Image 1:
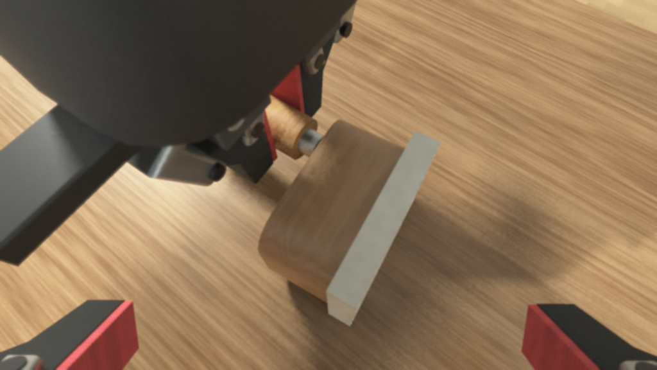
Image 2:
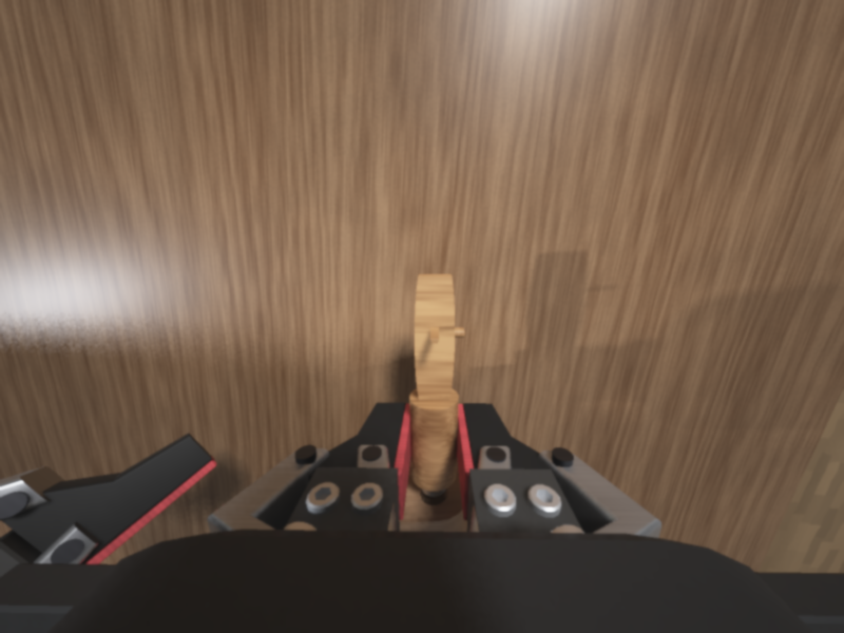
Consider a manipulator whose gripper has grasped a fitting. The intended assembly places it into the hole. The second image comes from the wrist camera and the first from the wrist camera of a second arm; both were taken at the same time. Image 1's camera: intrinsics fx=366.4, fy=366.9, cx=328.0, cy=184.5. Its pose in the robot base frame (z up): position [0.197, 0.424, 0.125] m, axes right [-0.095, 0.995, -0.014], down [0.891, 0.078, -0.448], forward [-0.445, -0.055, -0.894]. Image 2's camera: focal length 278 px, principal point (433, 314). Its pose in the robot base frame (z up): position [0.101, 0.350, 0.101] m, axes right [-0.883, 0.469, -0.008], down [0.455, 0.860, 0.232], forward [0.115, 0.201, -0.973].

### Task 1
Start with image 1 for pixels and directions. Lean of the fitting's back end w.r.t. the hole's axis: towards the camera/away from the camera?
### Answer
Away
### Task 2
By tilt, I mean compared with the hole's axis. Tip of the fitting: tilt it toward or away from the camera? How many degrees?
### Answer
Away, 2°
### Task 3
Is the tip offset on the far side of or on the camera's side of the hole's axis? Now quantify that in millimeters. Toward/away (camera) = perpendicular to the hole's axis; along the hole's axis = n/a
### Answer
0.0 mm
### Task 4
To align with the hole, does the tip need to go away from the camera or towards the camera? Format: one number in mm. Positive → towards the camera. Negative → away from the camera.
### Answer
0.0
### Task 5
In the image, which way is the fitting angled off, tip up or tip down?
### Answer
Tip down
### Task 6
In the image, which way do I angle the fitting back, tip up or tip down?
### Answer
Tip up
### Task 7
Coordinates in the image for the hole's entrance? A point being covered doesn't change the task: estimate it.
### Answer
(326, 151)
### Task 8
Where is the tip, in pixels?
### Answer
(319, 147)
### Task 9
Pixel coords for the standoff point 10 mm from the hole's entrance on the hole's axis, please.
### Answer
(298, 138)
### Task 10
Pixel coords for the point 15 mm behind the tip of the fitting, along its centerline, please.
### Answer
(280, 126)
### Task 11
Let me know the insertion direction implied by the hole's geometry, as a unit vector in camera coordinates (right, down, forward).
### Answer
[0.87, 0.43, -0.23]
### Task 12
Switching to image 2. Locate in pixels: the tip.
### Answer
(433, 486)
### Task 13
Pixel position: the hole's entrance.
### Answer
(433, 492)
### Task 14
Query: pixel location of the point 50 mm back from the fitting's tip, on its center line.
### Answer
(434, 336)
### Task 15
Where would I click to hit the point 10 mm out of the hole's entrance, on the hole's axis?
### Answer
(431, 466)
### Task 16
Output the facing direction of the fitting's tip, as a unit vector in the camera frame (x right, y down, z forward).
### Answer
[-0.01, 0.97, 0.23]
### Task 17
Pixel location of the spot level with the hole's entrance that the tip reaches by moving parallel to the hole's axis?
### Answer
(434, 492)
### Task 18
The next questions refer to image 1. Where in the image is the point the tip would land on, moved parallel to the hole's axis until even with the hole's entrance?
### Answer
(326, 151)
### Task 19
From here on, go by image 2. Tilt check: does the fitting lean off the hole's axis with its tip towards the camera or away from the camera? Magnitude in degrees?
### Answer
0°
